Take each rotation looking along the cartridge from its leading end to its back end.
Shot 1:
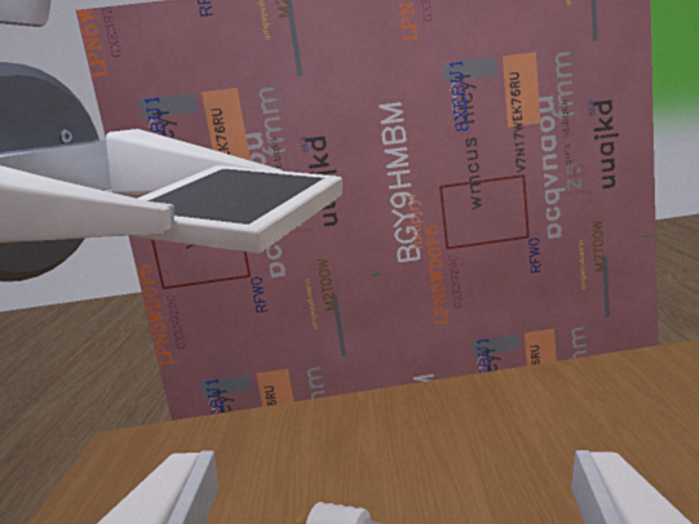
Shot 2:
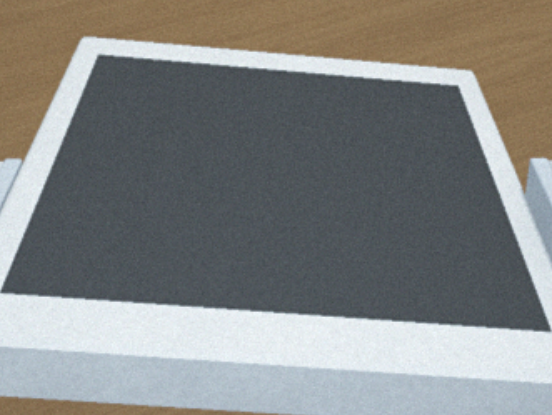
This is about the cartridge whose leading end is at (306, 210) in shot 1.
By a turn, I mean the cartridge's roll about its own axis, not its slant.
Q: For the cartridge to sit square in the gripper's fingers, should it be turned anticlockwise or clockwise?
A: clockwise

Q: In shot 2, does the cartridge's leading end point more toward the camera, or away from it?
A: away

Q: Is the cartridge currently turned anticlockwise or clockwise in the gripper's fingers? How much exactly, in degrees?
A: 6° anticlockwise
